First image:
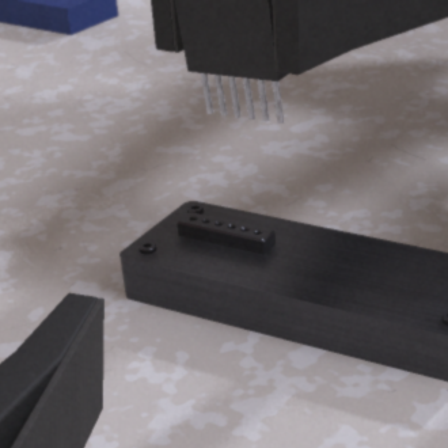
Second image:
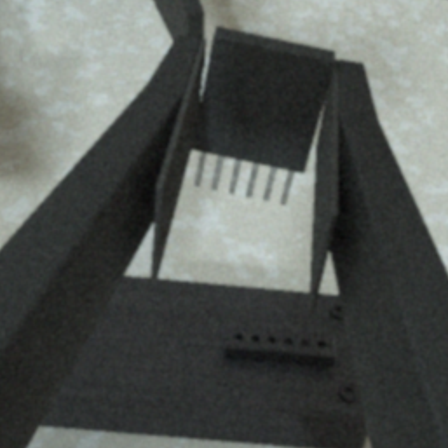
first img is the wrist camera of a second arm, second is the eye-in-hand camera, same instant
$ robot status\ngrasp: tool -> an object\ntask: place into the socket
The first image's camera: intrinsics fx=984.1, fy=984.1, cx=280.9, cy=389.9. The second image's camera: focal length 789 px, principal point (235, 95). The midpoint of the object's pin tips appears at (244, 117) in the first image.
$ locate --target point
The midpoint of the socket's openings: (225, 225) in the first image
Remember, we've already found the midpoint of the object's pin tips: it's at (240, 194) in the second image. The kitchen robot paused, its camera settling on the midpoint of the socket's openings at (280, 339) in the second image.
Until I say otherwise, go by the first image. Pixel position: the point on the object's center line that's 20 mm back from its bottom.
(229, 18)
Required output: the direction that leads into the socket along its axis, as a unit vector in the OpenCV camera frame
[0.03, 0.80, 0.60]
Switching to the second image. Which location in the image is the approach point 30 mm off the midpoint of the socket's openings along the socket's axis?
(302, 236)
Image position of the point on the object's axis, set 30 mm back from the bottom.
(270, 62)
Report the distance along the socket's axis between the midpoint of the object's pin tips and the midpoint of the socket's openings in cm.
3.12 cm
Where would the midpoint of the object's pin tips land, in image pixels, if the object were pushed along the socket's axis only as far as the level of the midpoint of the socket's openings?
(224, 301)
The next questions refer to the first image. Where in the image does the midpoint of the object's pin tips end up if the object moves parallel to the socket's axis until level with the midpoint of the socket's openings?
(252, 252)
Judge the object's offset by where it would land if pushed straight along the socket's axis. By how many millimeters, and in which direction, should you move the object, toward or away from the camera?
14.1 mm away from the camera
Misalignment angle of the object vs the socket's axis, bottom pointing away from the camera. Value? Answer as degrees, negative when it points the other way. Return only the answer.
1
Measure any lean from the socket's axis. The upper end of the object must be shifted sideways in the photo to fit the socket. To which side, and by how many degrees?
Right, 5°
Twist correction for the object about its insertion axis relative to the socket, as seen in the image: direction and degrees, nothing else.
counterclockwise 5°
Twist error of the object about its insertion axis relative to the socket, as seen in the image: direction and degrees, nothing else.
clockwise 5°
